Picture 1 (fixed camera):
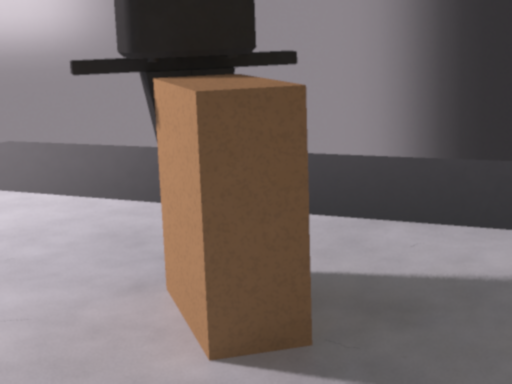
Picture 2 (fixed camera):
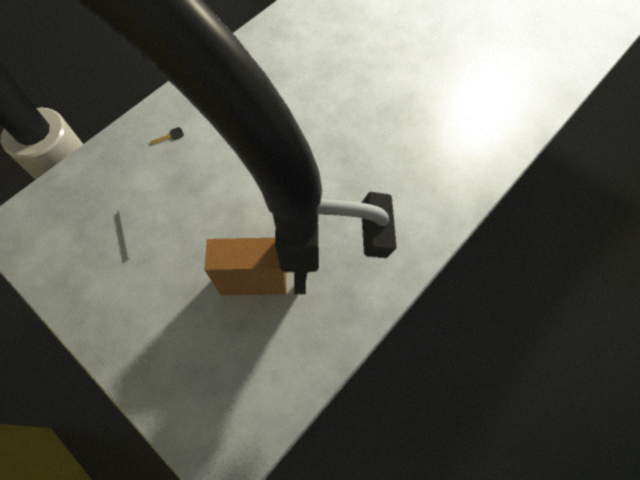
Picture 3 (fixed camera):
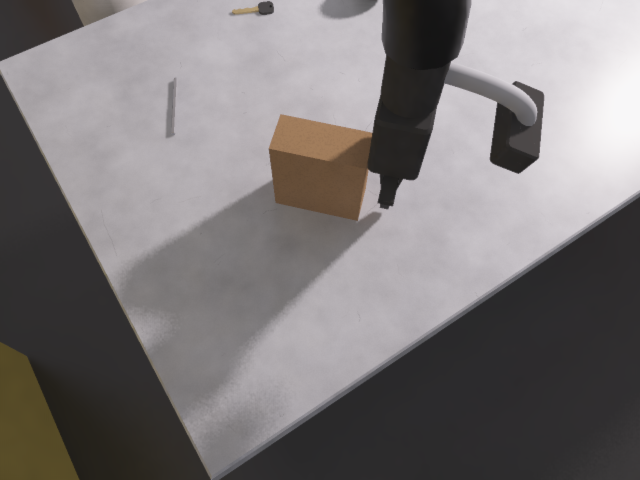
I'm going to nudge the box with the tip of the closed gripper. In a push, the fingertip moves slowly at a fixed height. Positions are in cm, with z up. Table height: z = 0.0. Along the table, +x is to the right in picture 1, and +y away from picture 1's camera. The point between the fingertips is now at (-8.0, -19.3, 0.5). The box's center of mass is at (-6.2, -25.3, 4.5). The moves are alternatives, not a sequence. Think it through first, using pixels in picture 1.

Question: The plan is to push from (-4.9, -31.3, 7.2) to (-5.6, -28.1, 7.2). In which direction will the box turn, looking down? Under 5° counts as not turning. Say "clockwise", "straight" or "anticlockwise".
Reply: Center of mass: (226, 201)
Path: (259, 155) to (237, 141)
The line of the push goes through the center of mass.
That leaves almost no lever to turn it.
Answer: straight

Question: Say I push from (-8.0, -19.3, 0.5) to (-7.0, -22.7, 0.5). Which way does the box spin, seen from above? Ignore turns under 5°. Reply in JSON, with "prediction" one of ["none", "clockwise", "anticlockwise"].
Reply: Center of mass: (226, 201)
Path: (196, 260) to (214, 282)
The line of the push goes through the center of mass.
That leaves almost no lever to turn it.
Answer: {"prediction": "none"}

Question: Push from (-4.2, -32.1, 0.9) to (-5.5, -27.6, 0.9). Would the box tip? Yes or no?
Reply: Center of mass: (226, 201)
Path: (287, 361) to (247, 313)
The push is 0.9 cm up, and the edge of the base is 4.1 cm past the center of mass.
Tipping takes table friction over about 4.6, and most tables have less.
Answer: No
